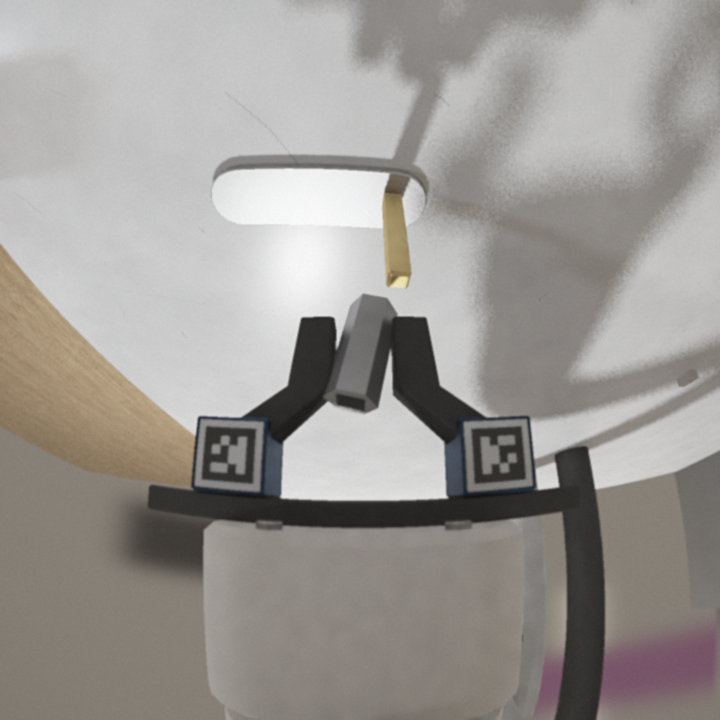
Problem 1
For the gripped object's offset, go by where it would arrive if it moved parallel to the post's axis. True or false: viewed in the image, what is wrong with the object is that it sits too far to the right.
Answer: False

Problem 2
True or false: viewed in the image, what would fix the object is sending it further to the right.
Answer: True

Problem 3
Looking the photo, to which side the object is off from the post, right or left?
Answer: Left

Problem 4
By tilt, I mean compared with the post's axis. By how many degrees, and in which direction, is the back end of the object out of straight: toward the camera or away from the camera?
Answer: 2°, toward the camera

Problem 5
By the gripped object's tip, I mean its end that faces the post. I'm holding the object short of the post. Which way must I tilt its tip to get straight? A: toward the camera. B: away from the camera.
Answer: A

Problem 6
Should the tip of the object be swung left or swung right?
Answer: It should be swung left.

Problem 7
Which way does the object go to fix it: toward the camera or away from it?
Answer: Toward the camera, 2.9 mm.

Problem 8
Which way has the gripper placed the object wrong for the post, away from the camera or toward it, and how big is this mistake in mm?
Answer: Away from the camera, 2.9 mm.

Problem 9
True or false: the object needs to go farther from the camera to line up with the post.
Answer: False
